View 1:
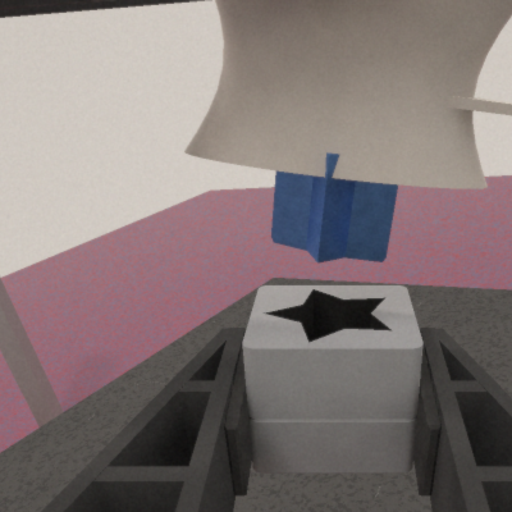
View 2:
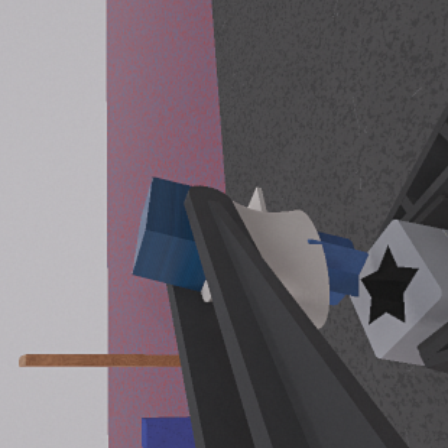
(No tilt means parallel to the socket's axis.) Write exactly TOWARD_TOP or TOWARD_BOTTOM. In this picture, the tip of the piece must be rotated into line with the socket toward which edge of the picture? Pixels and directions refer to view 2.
TOWARD_TOP

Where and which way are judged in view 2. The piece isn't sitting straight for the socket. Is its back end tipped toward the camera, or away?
Away

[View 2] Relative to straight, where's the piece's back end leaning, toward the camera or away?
It's leaning away from the camera.

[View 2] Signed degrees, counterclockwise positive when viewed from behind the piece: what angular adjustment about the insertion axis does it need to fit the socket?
-6

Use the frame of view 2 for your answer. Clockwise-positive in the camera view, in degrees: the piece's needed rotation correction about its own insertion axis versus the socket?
6°

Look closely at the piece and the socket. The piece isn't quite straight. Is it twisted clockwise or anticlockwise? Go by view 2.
anticlockwise

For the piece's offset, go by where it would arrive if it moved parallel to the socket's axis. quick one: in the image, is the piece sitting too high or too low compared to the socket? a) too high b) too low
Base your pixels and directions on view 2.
a

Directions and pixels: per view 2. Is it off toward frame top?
Yes

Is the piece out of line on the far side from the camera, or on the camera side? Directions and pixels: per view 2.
On the camera side, 2 mm.

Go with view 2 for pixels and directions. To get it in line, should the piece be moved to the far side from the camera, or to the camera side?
To the far side from the camera, 2 mm.
